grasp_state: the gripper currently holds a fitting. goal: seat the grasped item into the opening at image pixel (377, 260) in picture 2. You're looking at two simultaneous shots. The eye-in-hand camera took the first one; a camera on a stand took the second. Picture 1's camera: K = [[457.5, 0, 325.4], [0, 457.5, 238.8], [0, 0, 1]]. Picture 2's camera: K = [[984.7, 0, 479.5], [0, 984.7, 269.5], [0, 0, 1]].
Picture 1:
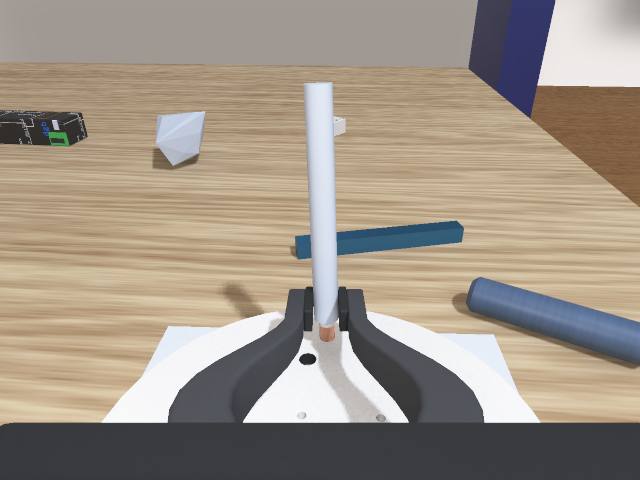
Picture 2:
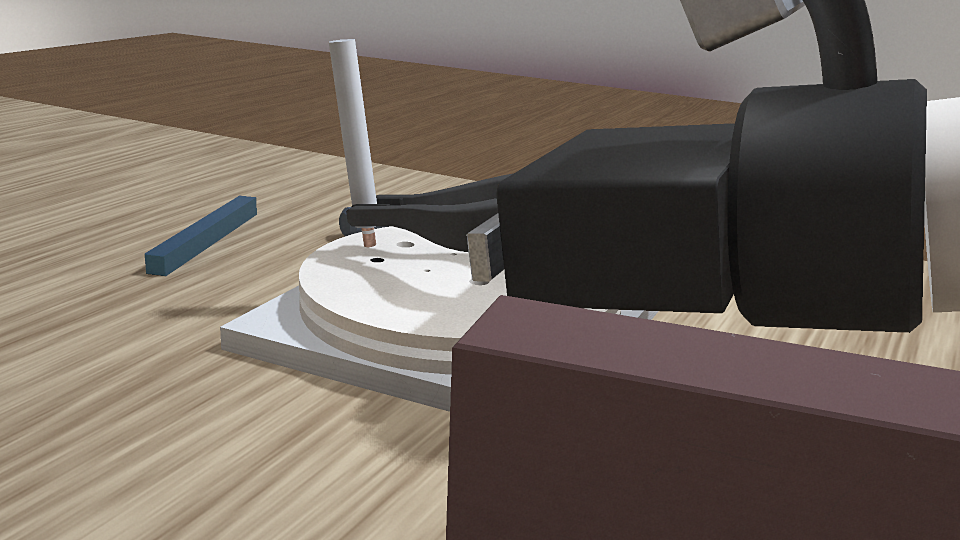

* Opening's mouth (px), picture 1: [307, 359]
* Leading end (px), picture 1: [327, 337]
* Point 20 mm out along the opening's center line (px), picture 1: [306, 302]
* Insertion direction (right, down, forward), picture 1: [0.00, 0.87, 0.48]
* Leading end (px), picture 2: [370, 245]
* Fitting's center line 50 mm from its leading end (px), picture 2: [350, 103]
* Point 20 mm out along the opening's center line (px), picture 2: [377, 204]
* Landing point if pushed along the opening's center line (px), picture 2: [370, 252]
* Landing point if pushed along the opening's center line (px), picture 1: [327, 344]
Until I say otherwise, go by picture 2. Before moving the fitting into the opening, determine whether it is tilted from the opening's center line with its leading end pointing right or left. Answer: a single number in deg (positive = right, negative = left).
+8
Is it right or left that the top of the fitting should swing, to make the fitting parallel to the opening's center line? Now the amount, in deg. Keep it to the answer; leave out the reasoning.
Right, 8°
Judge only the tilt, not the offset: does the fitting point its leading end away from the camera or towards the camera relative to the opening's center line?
Towards
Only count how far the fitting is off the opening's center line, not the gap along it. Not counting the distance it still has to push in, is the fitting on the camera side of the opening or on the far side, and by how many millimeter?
On the far side, 7.8 mm.
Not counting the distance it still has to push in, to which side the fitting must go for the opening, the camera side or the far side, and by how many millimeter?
To the camera side, 7.8 mm.
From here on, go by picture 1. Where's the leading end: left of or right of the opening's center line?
Right
